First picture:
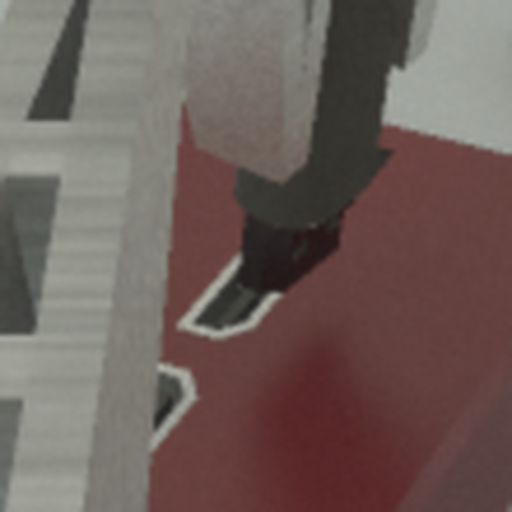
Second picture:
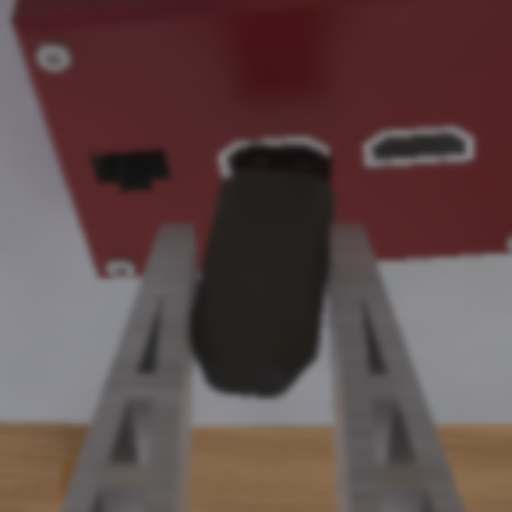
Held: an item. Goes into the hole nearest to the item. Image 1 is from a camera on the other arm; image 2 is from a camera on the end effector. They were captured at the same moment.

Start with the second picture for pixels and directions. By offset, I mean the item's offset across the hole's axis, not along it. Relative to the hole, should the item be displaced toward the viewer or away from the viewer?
Away from the viewer

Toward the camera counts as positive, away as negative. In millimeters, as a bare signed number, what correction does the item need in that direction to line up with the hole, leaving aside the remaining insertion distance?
-7

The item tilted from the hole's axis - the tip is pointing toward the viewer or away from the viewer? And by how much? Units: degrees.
6° away

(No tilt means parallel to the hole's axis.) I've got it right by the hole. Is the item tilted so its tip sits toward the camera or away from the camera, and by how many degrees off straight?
Tip away from the camera, 6°

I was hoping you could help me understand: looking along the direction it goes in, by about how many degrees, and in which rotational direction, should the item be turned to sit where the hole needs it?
6° counterclockwise

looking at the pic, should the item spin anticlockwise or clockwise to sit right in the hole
anticlockwise

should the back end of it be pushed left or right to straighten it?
right

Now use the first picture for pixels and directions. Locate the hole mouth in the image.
(247, 288)

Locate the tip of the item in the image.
(293, 263)

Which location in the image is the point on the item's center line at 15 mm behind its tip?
(311, 137)

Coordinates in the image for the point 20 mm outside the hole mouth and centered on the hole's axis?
(237, 128)

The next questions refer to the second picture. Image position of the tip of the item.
(284, 156)

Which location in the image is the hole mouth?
(273, 156)

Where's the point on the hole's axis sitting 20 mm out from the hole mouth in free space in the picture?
(274, 257)

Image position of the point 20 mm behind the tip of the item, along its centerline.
(268, 252)

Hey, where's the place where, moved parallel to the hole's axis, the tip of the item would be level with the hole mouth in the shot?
(284, 122)

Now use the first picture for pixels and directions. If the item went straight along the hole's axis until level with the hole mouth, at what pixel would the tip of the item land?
(296, 318)

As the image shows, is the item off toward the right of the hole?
Yes

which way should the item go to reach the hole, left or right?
left
